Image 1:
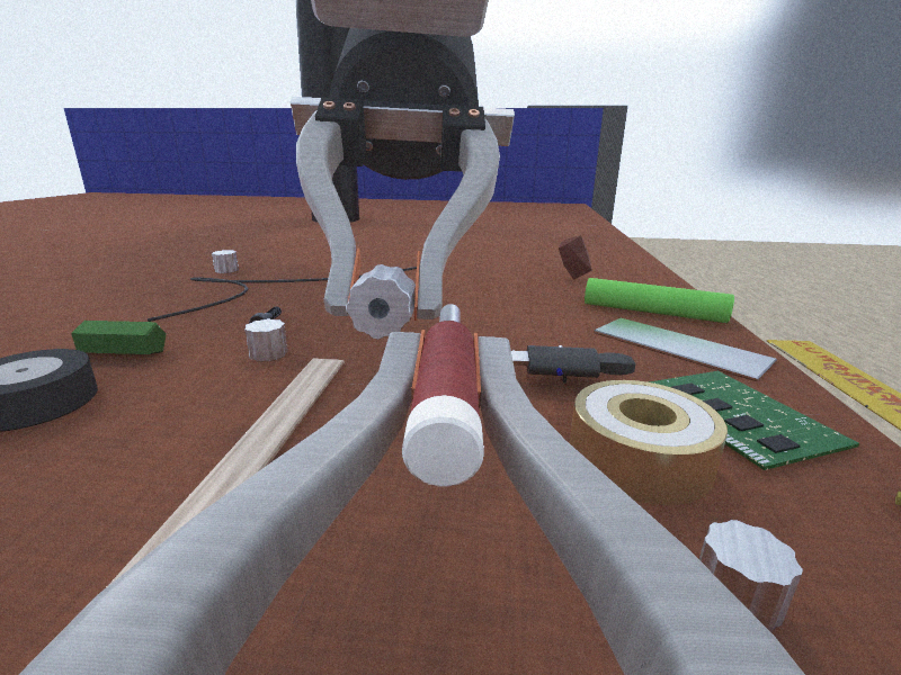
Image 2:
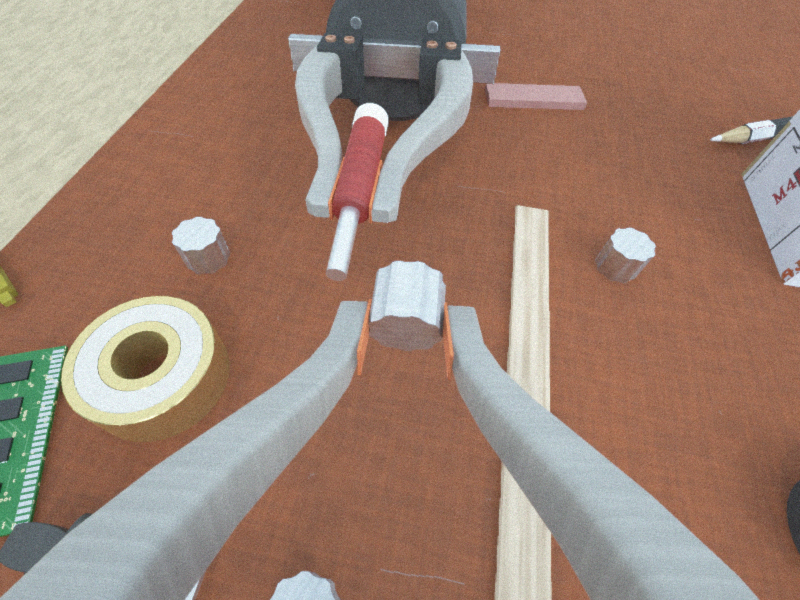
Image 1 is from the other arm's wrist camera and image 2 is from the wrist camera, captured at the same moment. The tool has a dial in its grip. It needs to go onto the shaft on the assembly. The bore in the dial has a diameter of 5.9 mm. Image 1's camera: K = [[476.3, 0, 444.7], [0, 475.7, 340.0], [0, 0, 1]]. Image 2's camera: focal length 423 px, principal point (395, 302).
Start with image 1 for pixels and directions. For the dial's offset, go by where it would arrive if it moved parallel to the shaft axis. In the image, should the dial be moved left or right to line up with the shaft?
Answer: Right
